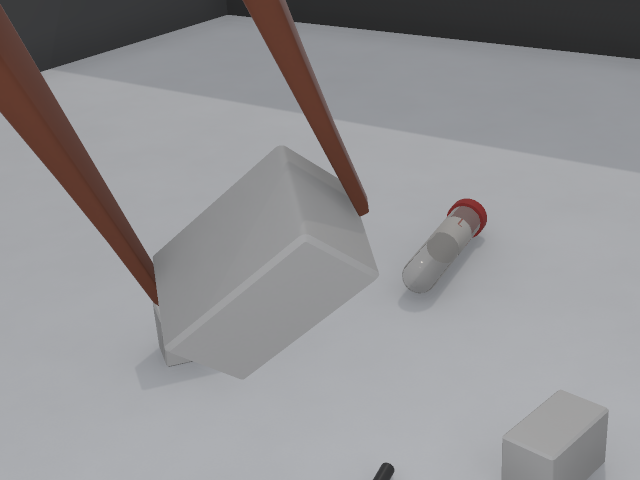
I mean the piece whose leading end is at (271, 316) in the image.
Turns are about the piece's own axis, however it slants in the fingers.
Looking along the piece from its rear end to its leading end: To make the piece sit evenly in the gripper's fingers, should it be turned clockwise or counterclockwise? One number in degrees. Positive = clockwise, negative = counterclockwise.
-20

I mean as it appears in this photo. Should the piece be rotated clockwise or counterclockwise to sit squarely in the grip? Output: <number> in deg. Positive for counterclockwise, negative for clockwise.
-20
